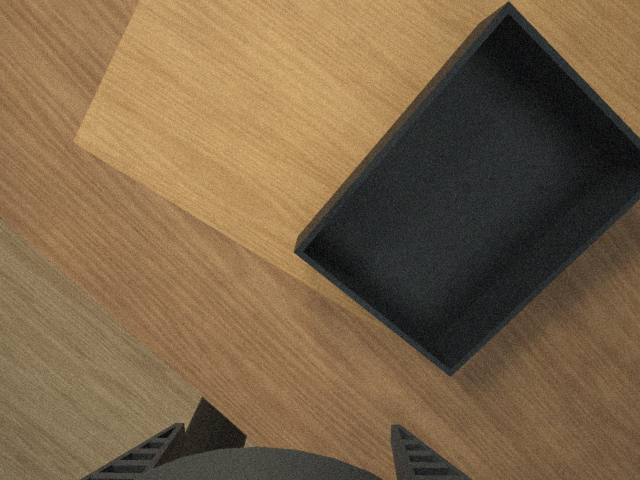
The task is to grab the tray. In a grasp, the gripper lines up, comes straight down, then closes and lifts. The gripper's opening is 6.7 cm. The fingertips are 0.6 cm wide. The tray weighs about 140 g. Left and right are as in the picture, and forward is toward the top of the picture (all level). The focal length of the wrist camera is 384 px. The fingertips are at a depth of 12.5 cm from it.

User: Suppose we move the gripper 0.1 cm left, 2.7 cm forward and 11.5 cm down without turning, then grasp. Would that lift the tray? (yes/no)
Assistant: no

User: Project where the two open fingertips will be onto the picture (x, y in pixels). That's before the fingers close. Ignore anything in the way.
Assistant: [246, 251] and [358, 251]
